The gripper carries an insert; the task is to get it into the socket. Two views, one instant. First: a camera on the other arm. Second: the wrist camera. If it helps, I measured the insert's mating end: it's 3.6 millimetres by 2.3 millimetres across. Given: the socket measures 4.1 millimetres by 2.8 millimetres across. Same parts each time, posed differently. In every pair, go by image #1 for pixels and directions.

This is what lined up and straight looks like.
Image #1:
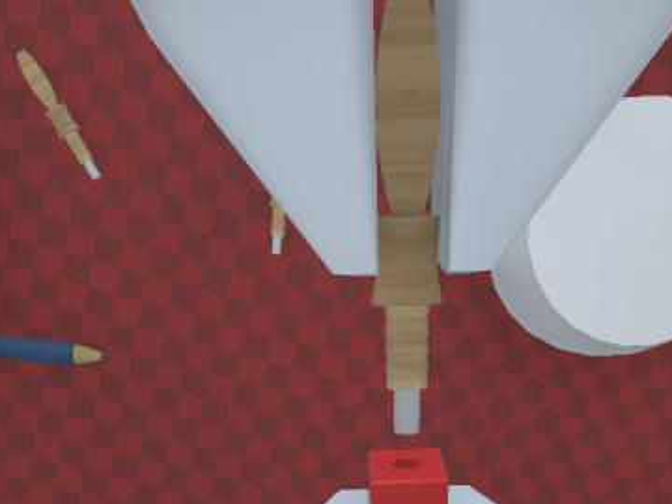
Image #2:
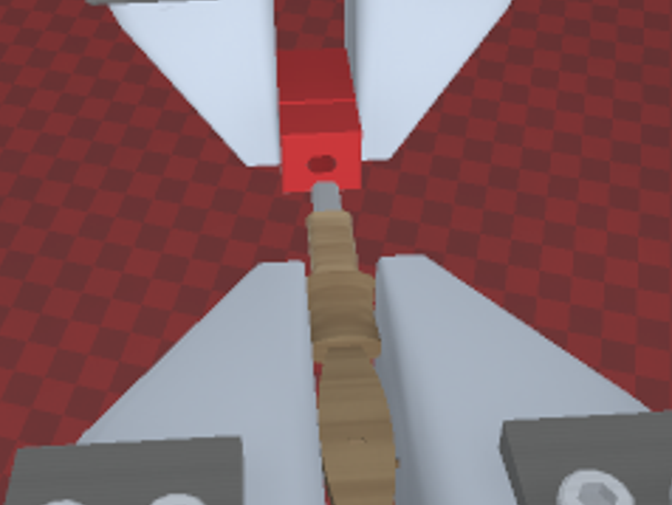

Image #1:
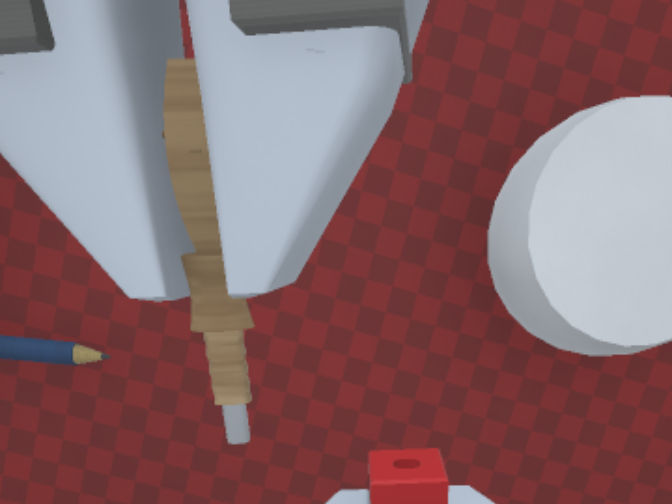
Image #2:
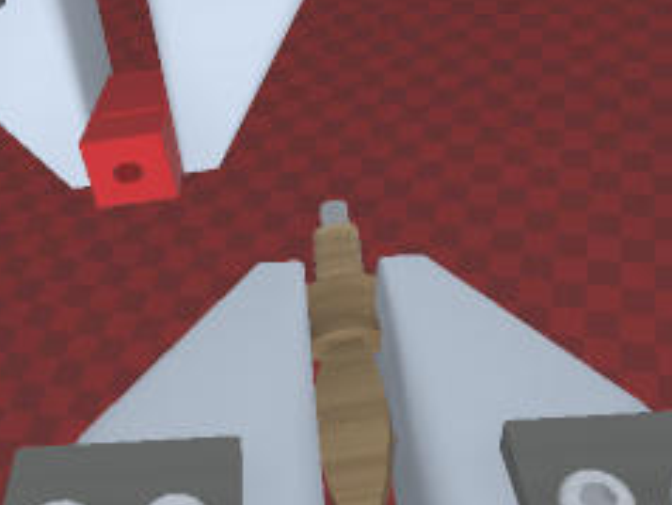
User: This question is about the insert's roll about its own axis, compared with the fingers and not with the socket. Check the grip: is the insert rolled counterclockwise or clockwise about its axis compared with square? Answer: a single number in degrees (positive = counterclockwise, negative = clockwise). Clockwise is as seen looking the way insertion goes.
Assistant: 10
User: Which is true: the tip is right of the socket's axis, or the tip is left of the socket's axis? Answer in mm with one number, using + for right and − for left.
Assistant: -24.8
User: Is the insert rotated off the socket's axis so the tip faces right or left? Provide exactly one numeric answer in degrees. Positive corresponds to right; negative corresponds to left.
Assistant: 0
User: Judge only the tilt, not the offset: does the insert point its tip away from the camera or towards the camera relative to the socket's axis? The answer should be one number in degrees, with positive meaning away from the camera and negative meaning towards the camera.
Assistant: 0
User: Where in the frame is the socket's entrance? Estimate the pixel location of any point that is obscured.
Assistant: (406, 463)

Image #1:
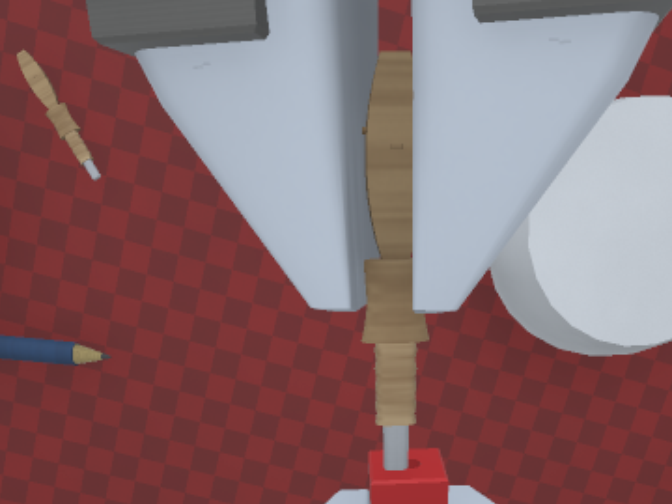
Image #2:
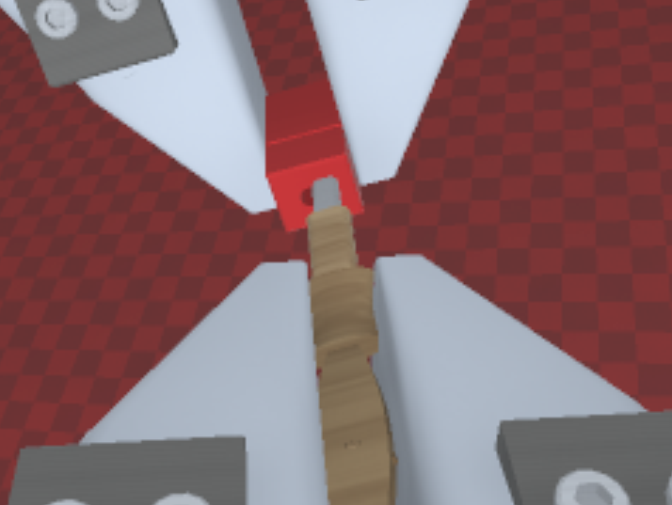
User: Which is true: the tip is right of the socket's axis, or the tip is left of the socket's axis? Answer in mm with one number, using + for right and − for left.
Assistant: -1.6
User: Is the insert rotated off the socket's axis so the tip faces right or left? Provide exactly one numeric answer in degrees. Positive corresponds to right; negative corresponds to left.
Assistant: 0
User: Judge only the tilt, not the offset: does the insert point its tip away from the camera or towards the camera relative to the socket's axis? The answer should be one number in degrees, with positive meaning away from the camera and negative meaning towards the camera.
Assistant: -7
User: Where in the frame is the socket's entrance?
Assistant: (406, 463)

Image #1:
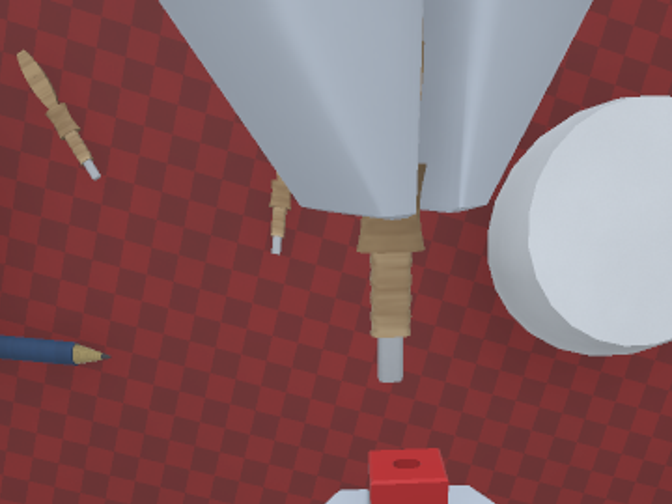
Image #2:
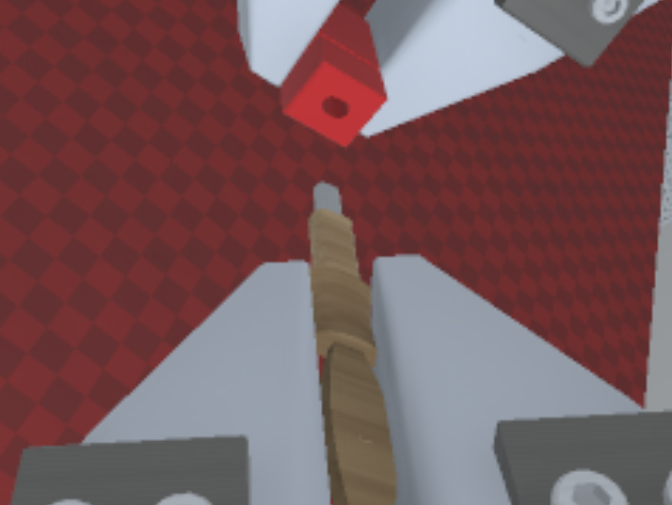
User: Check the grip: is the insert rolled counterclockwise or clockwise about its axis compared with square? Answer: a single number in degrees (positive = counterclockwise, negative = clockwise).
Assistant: -31
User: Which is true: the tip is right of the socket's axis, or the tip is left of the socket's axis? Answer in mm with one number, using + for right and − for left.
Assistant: -2.3
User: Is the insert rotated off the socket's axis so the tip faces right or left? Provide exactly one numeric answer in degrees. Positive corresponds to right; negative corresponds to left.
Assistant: -1
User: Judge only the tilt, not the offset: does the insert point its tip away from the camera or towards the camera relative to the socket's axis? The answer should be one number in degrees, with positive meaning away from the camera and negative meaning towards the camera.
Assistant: 1
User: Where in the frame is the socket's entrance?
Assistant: (406, 463)
